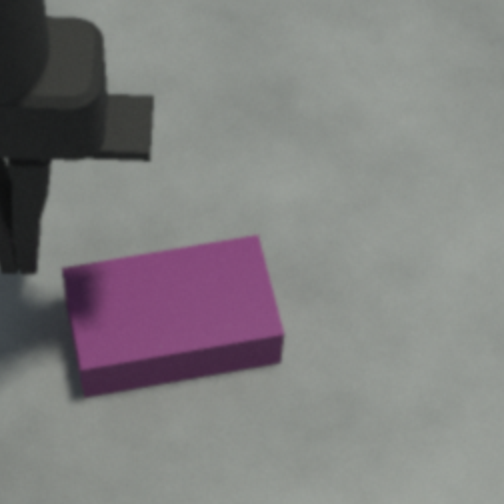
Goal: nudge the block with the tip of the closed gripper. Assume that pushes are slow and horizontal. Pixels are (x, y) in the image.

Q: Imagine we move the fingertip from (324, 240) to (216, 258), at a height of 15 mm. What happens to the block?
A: It slides, and turns counterclockwise by about 10° (seen from above).
